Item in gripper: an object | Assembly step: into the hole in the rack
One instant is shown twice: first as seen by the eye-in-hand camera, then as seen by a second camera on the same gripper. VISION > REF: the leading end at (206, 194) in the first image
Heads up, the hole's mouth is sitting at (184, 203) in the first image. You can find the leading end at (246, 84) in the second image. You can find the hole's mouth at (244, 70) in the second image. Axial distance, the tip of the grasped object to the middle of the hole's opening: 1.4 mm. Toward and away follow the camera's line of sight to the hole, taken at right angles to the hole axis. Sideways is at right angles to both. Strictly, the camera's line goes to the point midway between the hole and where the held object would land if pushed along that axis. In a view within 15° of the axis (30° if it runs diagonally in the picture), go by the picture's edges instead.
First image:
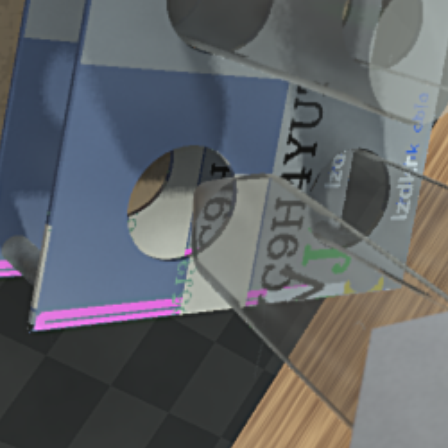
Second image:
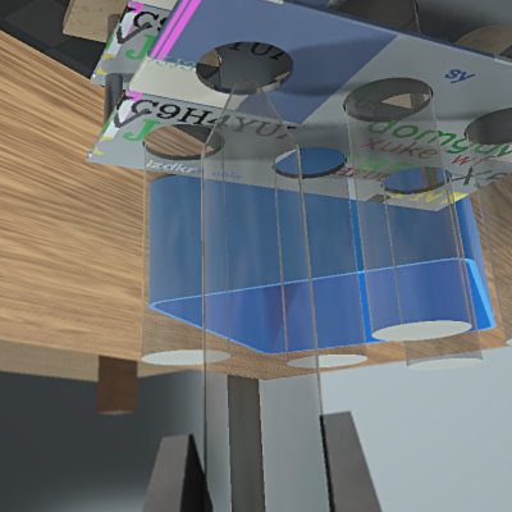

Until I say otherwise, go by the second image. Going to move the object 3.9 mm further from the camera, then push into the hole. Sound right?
Not yet. That move goes the wrong way. Tilt the object's tail end 7 degrees further from the camera, pivoting on its leading end. Shift the object 3.9 mm nearer to the camera. Then slide it straight in.
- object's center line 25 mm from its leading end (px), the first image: (268, 247)
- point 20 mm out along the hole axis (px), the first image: (243, 239)
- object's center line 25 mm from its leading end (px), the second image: (251, 182)
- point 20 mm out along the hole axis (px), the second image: (249, 153)
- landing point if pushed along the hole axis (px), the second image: (246, 79)
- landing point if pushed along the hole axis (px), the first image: (203, 192)
